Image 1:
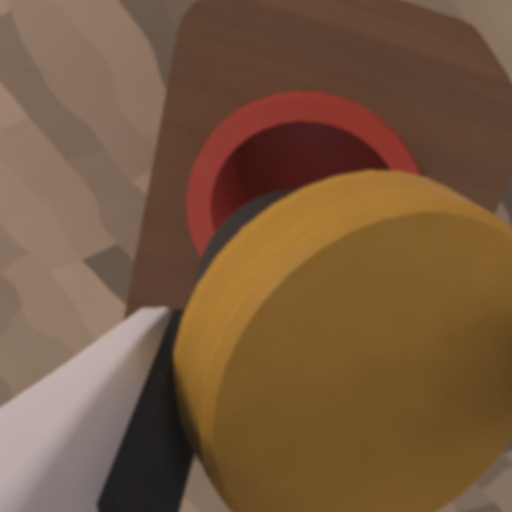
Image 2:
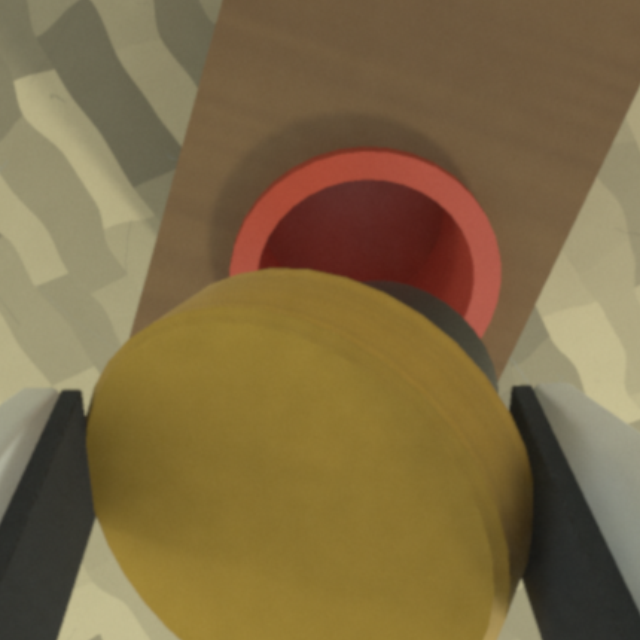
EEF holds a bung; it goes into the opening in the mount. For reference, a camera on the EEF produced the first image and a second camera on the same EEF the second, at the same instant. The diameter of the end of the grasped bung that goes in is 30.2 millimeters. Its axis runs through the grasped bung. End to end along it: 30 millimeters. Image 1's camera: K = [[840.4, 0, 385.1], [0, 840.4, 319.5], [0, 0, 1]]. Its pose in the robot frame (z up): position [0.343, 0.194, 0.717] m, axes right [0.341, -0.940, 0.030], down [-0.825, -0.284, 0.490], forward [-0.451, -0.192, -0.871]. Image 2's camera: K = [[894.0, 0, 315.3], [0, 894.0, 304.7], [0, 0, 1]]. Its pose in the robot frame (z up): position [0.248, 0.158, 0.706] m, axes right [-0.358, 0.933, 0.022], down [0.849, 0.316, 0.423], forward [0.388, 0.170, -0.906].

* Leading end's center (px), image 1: (286, 279)
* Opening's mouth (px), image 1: (307, 215)
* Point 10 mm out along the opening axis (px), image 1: (303, 240)
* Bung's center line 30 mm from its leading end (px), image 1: (395, 391)
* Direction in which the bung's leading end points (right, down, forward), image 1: [-0.48, -0.43, 0.76]
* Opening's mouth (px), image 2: (365, 284)
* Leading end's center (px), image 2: (392, 381)
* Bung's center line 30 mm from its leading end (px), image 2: (270, 531)
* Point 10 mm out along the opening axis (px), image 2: (371, 315)
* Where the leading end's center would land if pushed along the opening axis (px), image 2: (374, 292)
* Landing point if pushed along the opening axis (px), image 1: (298, 208)
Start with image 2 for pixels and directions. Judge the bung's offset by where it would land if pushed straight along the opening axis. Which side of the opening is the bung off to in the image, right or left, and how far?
Right, 1.0 mm
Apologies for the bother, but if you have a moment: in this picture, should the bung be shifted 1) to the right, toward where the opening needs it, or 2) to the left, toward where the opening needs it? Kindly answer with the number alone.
2
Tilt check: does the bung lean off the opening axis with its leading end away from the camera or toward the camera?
Away
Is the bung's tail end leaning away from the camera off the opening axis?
No
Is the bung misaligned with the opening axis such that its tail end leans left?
Yes
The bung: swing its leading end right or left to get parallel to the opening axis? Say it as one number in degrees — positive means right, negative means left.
-25.9
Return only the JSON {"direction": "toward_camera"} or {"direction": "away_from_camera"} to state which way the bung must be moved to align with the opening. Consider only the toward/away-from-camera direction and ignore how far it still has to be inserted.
{"direction": "toward_camera"}
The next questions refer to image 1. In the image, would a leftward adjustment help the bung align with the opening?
No
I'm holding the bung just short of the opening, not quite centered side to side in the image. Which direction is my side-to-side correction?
Rightward.
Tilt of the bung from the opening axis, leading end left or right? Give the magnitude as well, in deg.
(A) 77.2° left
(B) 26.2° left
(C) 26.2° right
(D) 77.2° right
B
